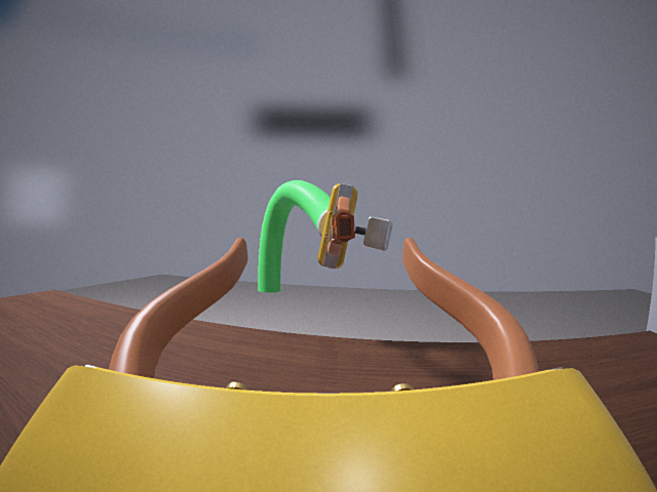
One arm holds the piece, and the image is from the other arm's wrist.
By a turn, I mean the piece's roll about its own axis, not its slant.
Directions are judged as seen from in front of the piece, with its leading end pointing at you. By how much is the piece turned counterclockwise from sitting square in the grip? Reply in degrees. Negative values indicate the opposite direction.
+15

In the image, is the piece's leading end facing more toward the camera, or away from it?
toward
